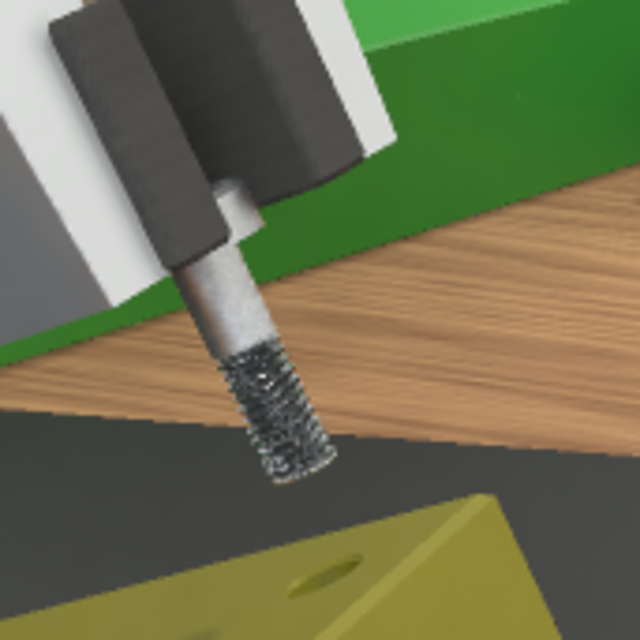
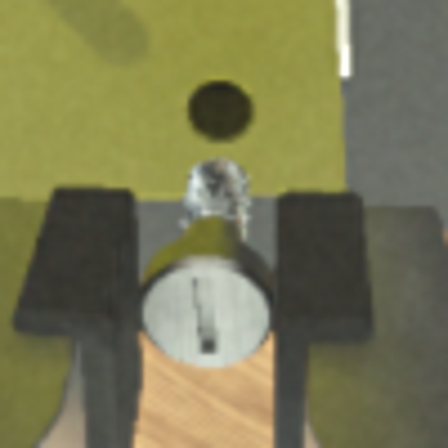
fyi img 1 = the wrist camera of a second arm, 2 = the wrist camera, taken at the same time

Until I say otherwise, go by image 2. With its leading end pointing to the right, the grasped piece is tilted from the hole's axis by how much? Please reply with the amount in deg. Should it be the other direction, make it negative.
0
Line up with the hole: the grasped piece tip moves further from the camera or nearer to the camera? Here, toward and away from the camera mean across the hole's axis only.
Nearer
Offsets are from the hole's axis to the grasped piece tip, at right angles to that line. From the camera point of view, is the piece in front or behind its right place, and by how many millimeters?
Behind, 2.8 mm
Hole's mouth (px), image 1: (322, 576)
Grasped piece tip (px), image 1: (305, 469)
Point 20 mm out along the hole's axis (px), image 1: (198, 321)
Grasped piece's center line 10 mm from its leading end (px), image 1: (242, 340)
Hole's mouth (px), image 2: (219, 111)
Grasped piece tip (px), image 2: (218, 182)
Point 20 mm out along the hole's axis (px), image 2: (207, 226)
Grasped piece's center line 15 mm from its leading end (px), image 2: (209, 278)
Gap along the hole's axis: 7.8 mm
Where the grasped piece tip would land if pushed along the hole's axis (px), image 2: (222, 140)
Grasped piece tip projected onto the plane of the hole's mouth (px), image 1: (353, 568)
